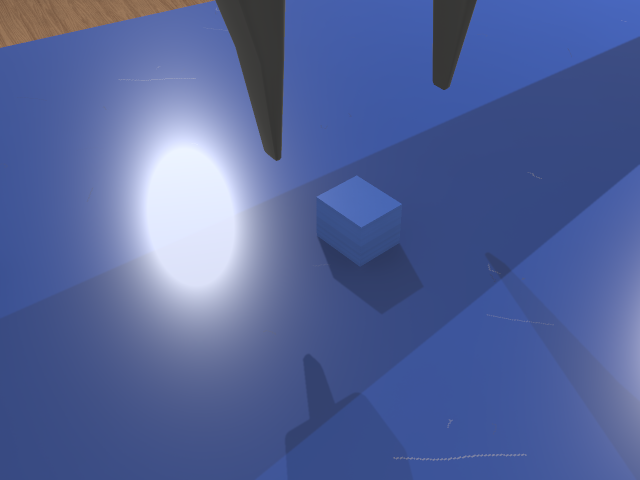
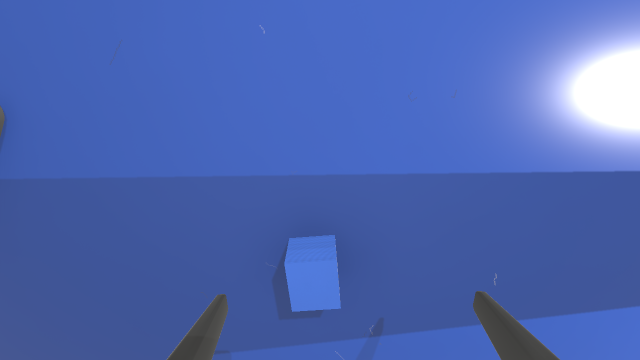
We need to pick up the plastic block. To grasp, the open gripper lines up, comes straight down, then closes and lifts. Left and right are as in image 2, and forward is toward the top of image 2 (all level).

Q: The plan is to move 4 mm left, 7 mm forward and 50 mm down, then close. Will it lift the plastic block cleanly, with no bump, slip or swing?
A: No.

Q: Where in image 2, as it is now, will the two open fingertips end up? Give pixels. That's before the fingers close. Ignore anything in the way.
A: (244, 229) and (428, 226)

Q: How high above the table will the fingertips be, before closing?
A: 8 mm
